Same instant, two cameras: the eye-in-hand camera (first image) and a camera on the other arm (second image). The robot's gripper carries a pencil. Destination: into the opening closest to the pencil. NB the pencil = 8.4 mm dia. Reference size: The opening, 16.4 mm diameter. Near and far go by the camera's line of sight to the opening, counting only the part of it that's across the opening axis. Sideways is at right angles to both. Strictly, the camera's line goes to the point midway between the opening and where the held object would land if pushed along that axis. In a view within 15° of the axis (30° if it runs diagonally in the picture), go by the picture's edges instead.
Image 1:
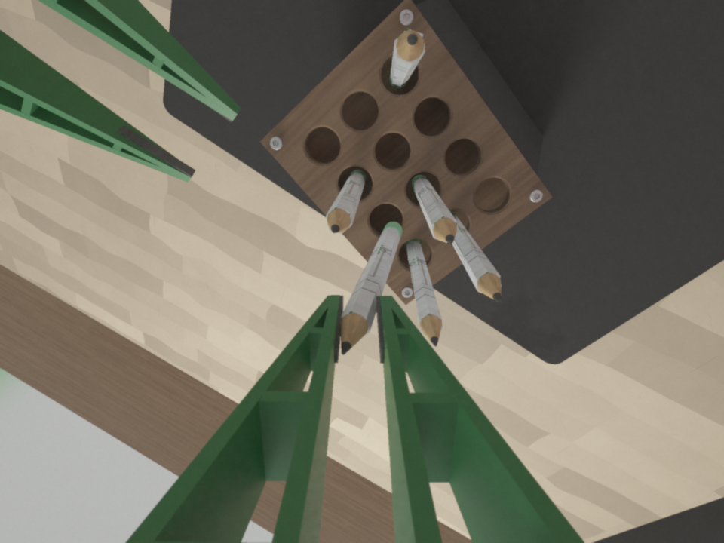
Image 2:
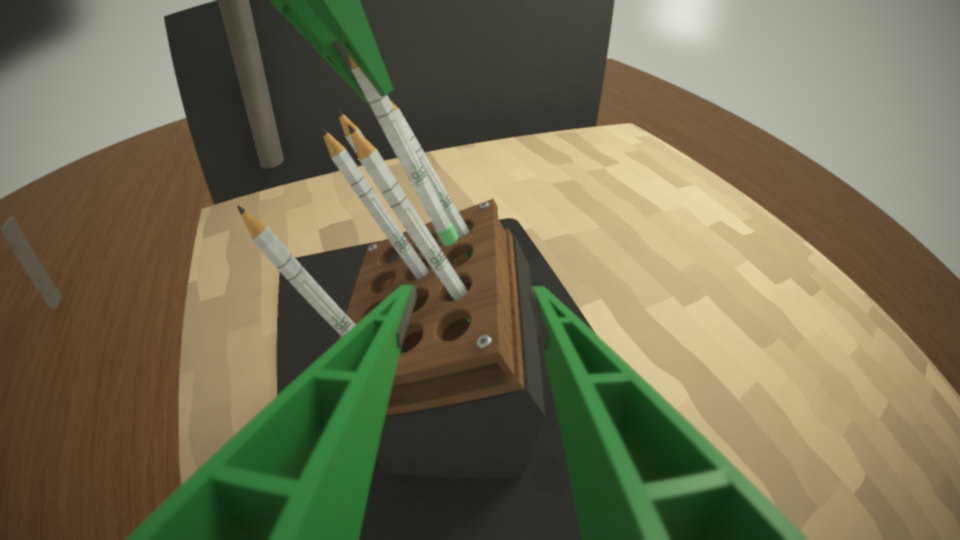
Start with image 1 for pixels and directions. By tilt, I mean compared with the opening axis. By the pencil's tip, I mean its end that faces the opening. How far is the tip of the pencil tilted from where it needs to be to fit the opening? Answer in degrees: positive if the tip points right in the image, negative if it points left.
+7.0°
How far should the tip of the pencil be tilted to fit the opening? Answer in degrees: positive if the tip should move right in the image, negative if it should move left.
-7.0°
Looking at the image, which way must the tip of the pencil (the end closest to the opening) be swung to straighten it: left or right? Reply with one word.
left
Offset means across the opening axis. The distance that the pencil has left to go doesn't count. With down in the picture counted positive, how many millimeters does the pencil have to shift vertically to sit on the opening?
-3 mm
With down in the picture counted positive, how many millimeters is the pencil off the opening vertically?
3 mm
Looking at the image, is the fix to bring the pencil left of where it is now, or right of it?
The fix is to bring it left.
